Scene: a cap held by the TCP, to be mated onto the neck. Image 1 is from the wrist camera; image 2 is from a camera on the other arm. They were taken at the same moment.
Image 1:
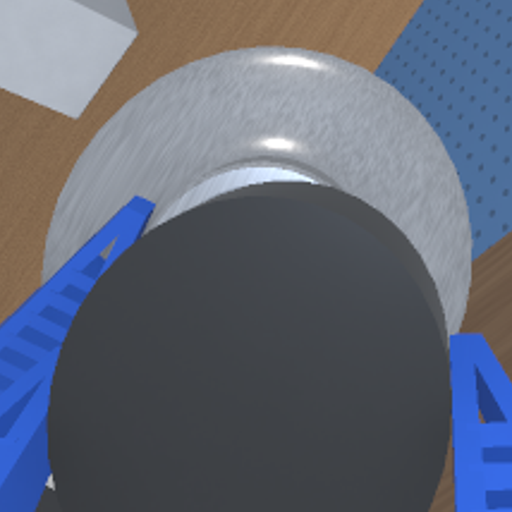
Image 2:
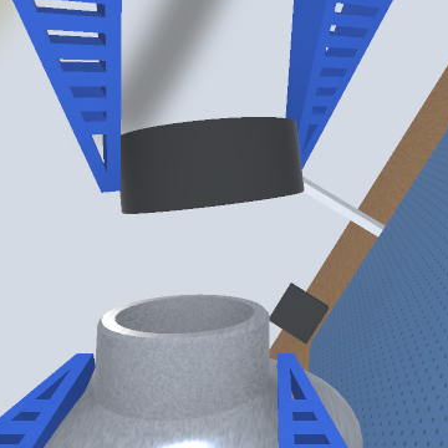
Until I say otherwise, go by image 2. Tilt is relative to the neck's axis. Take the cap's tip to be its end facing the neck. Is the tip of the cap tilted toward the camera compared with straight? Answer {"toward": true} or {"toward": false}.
{"toward": false}
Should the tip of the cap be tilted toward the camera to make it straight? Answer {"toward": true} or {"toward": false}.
{"toward": true}
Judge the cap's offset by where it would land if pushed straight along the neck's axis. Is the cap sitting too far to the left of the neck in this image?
No
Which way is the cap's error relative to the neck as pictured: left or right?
Right
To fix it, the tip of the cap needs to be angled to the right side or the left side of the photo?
It needs to be angled to the left side.
